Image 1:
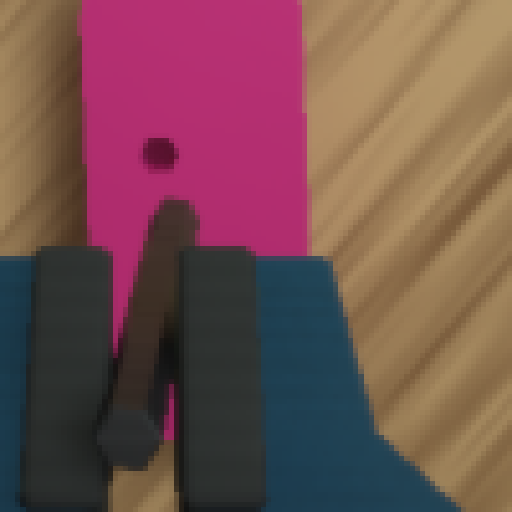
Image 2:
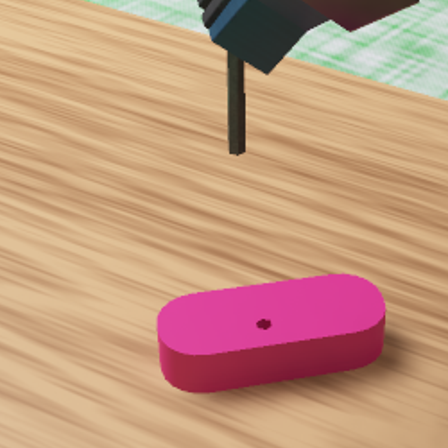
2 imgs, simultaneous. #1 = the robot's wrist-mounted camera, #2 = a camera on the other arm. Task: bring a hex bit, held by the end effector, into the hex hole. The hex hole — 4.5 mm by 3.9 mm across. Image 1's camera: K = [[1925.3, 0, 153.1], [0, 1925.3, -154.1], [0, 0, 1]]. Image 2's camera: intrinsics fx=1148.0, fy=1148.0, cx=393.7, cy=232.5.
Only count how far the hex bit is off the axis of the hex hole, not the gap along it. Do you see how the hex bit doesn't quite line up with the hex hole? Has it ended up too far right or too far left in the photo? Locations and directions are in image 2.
It's ended up too far left.

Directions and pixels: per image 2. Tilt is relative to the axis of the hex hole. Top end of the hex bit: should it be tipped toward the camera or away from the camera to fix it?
away

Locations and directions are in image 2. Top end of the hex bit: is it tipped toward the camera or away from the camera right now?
toward

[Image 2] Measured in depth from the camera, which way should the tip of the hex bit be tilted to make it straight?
Toward the camera
